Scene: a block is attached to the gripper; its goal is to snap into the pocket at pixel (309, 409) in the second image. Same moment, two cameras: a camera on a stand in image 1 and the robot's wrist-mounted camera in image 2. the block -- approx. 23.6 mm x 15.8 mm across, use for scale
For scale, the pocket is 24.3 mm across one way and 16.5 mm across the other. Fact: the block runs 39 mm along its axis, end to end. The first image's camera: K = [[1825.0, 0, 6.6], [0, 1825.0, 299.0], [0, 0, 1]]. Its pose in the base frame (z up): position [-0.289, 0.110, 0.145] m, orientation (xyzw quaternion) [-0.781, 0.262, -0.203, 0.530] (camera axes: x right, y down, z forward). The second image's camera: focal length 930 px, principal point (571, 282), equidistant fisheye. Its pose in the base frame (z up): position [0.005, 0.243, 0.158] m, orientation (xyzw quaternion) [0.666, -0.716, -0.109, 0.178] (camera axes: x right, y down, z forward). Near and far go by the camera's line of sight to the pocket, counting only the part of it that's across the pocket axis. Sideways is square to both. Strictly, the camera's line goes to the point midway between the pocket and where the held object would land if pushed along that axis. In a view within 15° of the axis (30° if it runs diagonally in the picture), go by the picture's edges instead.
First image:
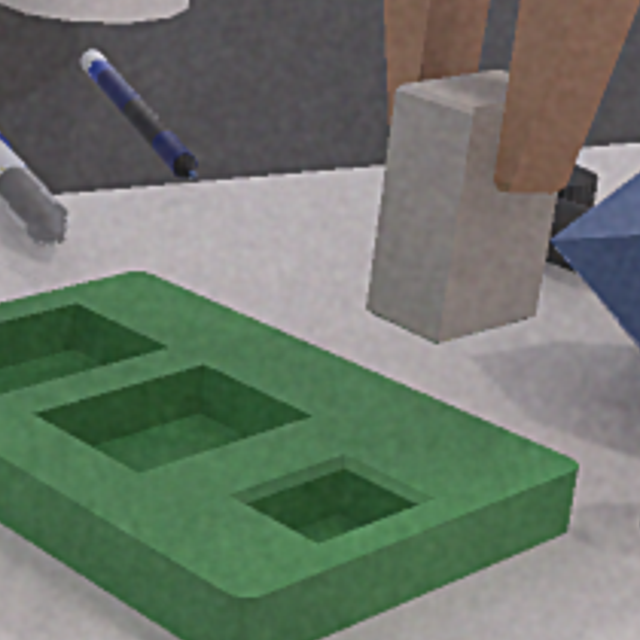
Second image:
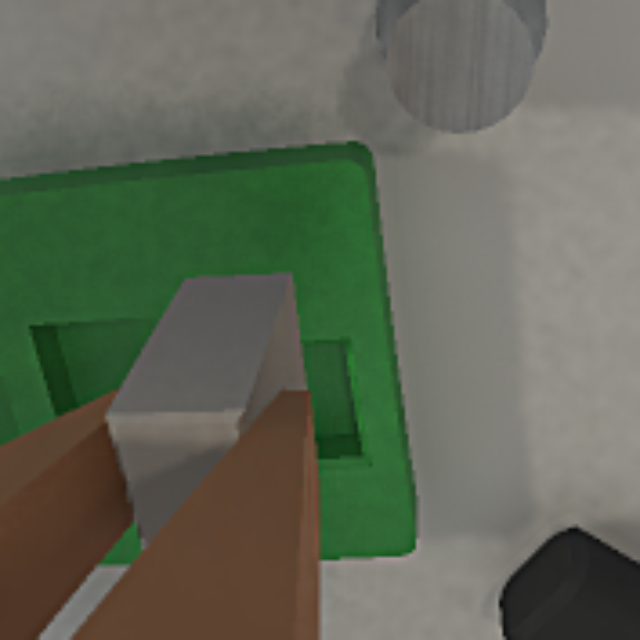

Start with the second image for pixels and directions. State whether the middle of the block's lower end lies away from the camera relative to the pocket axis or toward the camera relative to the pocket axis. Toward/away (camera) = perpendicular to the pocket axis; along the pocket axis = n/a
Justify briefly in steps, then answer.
The second image: tip at (250, 347), pocket at (309, 409)
The first image: tip at (450, 317), pocket at (332, 496)
Let g be the gap along the axis, d the offset away from the second image's camera, and s the offset to the right in the second image
s ≈ -12.3 mm
In the second image it looks -6.3 mm out along the axis: 0.53 g + 0.84 d + 0.06 s = -6.3
In the first image it looks 31.8 mm out along the axis: 0.9 g - 0.18 d - 0.4 s = 31.8
Solving: g = 25.3 mm, d = -22.6 mm
Final answer: Toward
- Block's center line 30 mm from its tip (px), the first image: (477, 142)
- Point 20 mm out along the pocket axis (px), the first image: (345, 382)
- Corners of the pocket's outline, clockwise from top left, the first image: (242, 496), (345, 459), (421, 497), (317, 537)
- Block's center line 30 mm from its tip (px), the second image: (208, 462)
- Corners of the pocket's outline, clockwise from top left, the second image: (253, 353), (343, 346), (362, 461), (278, 466)
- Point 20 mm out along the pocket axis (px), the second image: (293, 471)
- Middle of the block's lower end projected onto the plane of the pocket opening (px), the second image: (279, 279)
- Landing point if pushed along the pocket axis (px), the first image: (431, 455)
